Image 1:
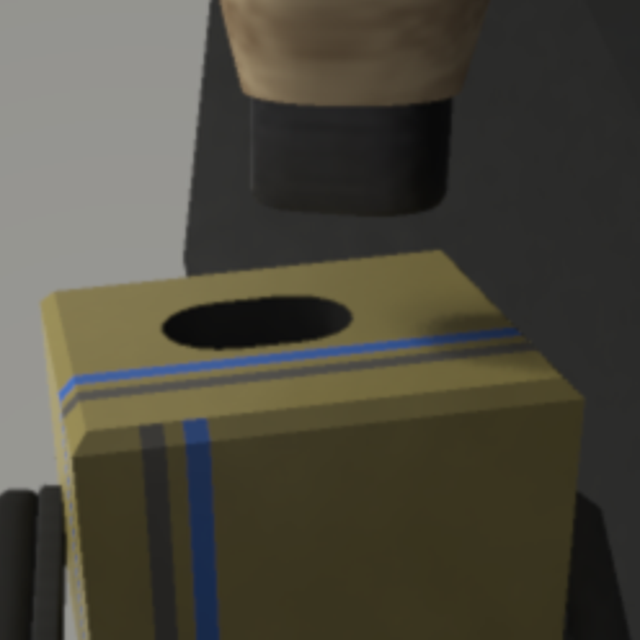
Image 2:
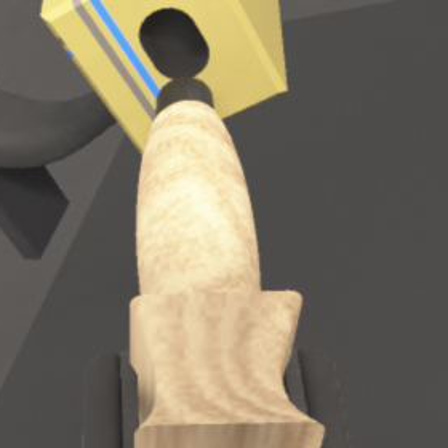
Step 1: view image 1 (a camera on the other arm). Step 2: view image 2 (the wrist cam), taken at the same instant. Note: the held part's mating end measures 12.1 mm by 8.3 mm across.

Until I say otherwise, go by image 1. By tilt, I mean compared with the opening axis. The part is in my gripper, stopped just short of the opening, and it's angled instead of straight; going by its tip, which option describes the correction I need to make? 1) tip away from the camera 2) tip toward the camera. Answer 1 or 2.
1
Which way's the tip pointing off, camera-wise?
Toward the camera.
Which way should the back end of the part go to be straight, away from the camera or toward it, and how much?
Toward the camera, 3 degrees.
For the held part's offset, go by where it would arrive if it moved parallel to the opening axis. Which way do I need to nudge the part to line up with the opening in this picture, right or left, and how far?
Left, 5.7 mm
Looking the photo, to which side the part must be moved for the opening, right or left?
Left
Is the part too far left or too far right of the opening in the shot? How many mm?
Right, 5.7 mm
